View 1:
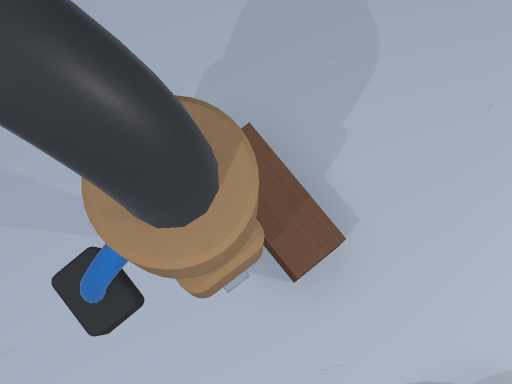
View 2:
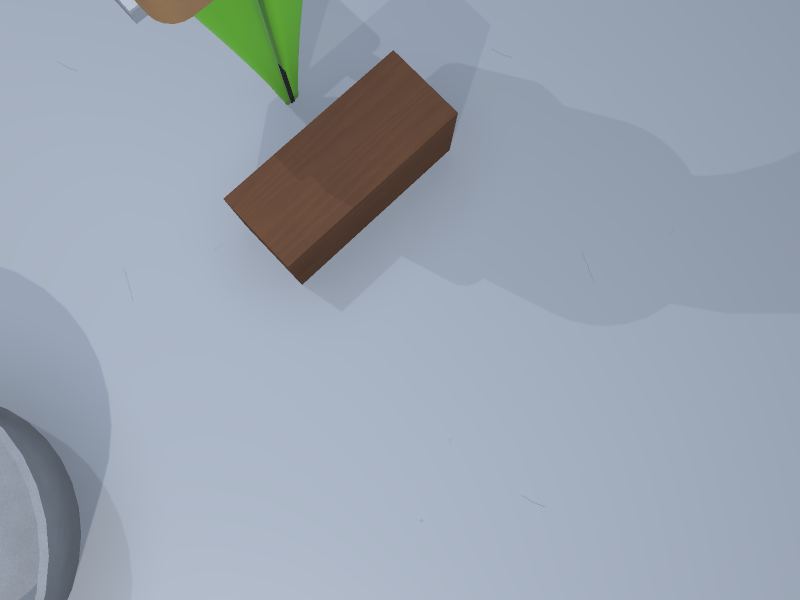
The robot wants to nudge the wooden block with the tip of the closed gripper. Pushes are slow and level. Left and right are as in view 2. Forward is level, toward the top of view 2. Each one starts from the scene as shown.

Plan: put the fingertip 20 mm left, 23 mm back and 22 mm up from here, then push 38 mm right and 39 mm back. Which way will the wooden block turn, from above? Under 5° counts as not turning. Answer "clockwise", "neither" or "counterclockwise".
counterclockwise

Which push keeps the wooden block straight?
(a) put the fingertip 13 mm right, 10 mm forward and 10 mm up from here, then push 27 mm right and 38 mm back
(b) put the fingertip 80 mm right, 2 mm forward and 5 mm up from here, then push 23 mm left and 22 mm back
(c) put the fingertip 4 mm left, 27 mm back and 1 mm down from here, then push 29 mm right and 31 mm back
(b)

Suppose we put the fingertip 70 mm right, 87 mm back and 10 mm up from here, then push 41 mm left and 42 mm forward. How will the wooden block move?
It slides along with almost no turn.
